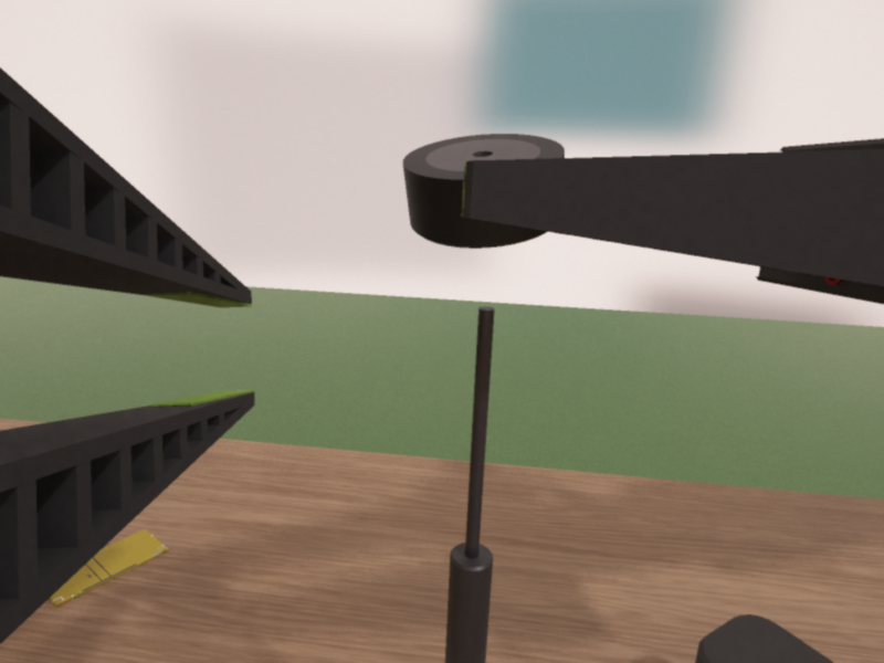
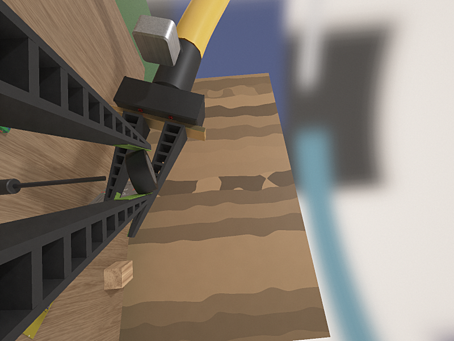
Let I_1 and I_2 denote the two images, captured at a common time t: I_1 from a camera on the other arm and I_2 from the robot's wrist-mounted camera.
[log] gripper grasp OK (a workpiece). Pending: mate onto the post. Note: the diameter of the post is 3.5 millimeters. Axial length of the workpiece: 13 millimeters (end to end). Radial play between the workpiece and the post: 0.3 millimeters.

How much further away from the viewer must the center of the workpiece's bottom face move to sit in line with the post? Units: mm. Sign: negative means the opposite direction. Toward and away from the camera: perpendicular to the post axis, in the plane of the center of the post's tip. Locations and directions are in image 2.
-1.7
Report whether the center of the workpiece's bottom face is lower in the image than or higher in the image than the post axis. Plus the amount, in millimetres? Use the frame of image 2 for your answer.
0.8 mm higher
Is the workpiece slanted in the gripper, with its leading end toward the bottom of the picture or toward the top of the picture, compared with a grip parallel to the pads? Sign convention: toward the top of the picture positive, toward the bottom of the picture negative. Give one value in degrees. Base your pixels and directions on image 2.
-16
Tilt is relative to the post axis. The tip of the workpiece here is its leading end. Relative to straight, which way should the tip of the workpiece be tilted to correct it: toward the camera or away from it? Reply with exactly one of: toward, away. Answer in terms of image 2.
away
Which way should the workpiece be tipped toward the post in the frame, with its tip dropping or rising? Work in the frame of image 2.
rising
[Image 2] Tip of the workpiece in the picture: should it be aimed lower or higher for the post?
higher
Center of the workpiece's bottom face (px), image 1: [485, 218]
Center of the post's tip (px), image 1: [486, 308]
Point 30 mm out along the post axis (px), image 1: [495, 165]
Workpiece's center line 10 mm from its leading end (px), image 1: [483, 170]
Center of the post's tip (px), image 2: [104, 178]
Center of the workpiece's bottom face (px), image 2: [133, 174]
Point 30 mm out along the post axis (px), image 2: [146, 174]
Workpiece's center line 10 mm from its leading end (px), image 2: [146, 170]
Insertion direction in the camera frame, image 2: [-1.00, 0.09, -0.01]
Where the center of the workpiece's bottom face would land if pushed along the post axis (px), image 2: [106, 177]
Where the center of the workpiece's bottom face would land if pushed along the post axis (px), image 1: [480, 309]
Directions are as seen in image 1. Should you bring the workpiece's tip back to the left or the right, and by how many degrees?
The left, 6°
